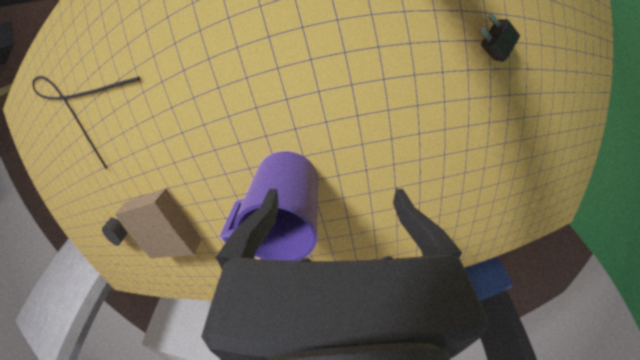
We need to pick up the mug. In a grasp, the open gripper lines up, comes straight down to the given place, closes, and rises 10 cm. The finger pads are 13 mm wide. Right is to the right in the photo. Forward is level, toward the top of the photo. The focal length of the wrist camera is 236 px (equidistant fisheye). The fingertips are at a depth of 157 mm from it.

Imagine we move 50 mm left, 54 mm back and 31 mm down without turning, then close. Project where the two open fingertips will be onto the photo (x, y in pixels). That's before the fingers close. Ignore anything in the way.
[237, 222] and [321, 224]

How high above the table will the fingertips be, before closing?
73 mm

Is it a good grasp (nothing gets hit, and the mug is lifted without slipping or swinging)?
Yes

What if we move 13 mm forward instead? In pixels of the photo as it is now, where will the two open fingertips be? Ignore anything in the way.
[276, 180] and [397, 180]

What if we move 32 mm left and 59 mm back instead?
[249, 251] and [342, 253]

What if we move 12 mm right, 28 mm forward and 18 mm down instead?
[296, 146] and [409, 148]

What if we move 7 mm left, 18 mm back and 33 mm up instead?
[262, 251] and [390, 250]
